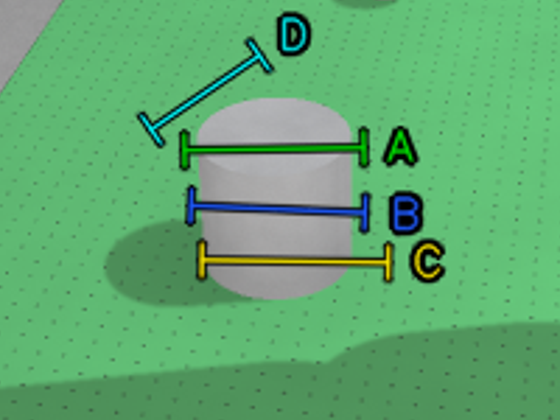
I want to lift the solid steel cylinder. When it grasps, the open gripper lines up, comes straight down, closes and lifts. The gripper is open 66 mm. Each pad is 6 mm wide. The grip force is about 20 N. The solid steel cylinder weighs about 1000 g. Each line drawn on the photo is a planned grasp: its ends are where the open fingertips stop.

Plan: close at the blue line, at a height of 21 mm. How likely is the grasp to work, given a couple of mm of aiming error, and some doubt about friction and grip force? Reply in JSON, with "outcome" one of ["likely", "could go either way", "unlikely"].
{"outcome": "likely"}
